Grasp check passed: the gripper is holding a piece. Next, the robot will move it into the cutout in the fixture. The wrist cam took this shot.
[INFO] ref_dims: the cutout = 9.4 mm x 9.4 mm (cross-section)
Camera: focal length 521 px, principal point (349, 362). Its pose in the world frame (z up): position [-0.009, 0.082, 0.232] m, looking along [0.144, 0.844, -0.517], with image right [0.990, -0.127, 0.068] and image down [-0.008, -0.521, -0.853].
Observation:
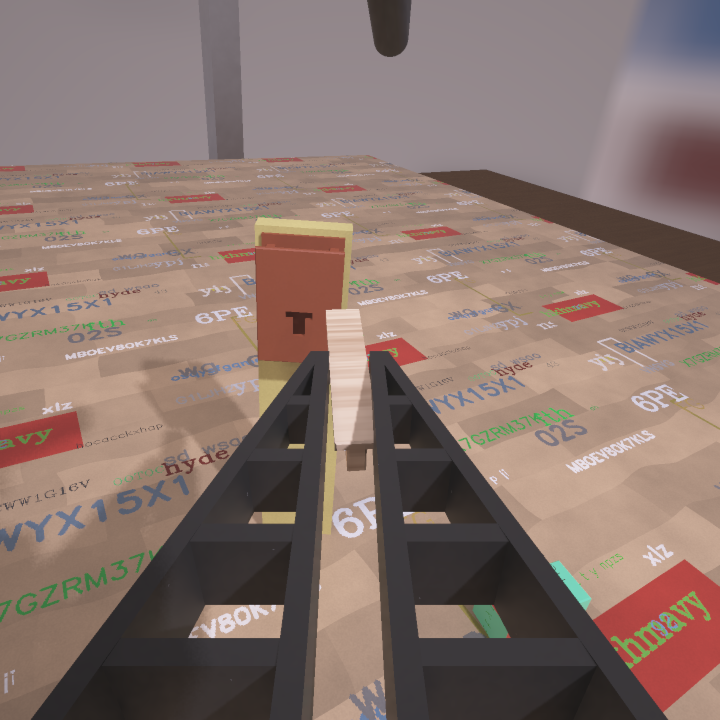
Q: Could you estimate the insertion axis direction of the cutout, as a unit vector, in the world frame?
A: [0.13, 0.99, 0.00]
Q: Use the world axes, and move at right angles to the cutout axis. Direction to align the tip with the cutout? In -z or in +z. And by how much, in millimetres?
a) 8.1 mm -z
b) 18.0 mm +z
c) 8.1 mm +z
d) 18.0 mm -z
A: d
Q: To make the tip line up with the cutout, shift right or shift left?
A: left
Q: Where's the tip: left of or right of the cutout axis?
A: right
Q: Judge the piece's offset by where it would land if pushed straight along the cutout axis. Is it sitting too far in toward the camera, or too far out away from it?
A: Too far in toward the camera
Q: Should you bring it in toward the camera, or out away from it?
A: Out away from it
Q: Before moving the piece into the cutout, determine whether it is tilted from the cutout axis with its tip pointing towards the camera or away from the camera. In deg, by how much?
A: towards, 6.8 degrees
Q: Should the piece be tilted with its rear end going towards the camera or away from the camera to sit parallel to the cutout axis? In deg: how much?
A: towards, 6.8 degrees
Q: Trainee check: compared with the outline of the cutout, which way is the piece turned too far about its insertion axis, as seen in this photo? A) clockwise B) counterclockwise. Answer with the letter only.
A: B
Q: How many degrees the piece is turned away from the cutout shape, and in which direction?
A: 3.9° counterclockwise
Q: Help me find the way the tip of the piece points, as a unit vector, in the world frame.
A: [0.05, 0.99, 0.12]
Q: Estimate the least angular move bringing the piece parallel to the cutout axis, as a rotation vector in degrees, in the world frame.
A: [-7, 1, -5]
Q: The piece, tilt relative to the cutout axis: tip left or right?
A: left
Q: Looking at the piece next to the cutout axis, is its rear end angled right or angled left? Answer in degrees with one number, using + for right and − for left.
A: 5.1
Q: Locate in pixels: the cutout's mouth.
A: (298, 324)
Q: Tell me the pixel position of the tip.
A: (342, 322)
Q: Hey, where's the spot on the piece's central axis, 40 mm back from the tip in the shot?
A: (353, 425)
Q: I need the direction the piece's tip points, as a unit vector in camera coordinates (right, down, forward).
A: [-0.07, -0.62, 0.78]
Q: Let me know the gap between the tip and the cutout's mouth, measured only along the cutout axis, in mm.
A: 32.0 mm
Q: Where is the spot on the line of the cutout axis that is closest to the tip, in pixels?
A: (289, 374)
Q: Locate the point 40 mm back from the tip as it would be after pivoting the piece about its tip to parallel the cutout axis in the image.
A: (340, 407)
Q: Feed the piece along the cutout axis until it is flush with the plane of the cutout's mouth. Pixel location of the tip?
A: (343, 278)
